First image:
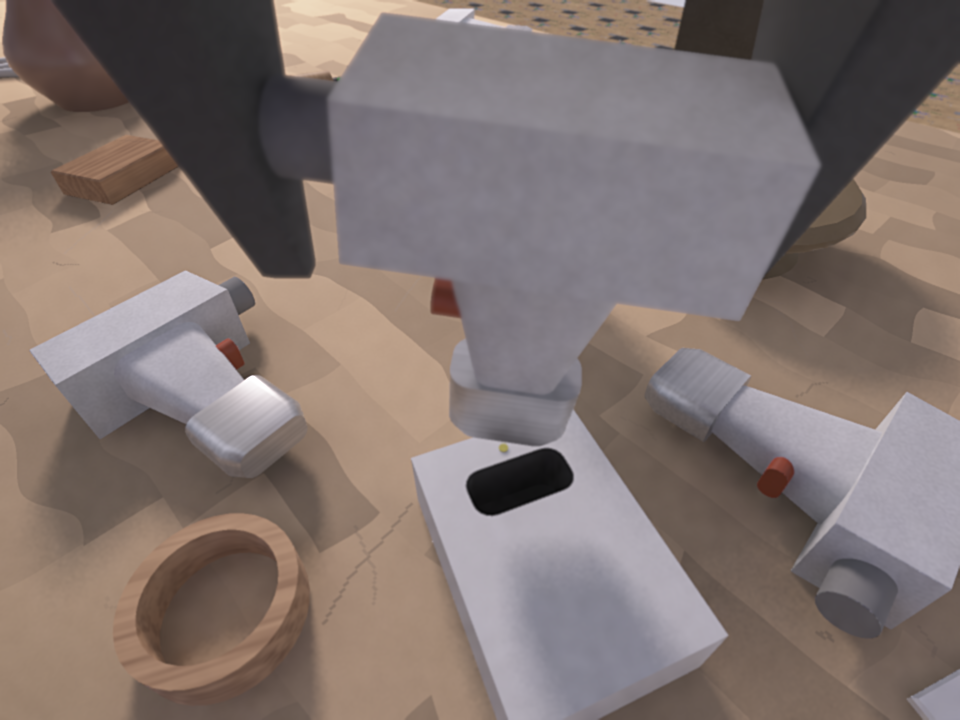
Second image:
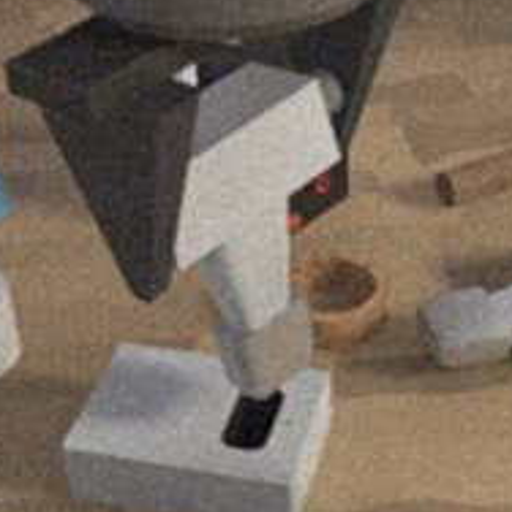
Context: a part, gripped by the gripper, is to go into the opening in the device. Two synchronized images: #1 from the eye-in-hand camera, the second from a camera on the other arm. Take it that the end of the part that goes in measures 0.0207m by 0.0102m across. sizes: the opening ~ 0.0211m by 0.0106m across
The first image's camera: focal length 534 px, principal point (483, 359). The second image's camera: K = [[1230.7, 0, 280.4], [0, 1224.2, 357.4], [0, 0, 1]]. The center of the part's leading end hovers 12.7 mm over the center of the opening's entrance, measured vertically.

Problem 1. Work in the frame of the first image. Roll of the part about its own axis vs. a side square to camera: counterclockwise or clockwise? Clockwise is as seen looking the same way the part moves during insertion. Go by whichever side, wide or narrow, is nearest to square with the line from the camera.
counterclockwise
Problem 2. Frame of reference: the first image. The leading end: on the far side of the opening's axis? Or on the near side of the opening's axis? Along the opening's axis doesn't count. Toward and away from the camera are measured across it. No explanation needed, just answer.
far side
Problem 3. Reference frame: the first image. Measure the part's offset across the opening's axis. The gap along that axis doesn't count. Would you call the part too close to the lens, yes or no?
No
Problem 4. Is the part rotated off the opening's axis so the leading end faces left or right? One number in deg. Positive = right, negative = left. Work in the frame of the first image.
-5
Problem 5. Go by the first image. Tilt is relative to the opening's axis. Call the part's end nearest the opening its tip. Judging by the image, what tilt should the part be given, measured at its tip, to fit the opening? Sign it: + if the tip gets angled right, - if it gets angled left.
5°
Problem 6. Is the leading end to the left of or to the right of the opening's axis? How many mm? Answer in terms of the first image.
left, 3 mm
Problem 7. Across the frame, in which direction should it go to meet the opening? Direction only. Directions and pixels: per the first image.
right
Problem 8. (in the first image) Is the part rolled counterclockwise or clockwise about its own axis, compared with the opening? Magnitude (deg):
clockwise, 29°
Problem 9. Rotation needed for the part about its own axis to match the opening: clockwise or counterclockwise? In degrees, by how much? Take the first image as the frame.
counterclockwise, 29°
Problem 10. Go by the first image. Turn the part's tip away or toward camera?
toward
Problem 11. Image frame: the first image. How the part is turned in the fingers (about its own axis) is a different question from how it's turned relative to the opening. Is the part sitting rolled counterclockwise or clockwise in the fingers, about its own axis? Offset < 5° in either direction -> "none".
clockwise
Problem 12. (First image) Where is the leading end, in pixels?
(505, 422)
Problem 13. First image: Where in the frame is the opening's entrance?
(520, 480)
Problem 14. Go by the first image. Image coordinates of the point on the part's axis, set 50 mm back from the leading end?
(552, 189)
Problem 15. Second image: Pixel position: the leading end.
(274, 373)
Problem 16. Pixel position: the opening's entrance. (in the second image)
(253, 417)
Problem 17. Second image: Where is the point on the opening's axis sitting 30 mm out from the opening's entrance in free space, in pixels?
(245, 310)
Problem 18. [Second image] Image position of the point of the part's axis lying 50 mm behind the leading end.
(221, 173)
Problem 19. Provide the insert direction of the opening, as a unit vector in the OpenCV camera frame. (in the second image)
[0.04, 0.76, 0.65]
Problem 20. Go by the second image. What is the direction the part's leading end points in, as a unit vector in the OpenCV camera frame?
[0.20, 0.77, 0.61]
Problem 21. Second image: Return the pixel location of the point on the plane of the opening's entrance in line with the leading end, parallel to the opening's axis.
(276, 416)
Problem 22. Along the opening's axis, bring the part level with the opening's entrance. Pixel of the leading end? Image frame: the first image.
(503, 462)
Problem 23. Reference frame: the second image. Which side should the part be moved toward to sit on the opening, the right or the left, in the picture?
left
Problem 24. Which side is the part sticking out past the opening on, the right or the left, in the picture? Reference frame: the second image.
right
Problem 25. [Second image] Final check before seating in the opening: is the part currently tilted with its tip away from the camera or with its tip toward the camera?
It is tilted with its tip 2° toward the camera.
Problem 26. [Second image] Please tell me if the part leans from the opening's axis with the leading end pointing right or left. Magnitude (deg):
right, 9°
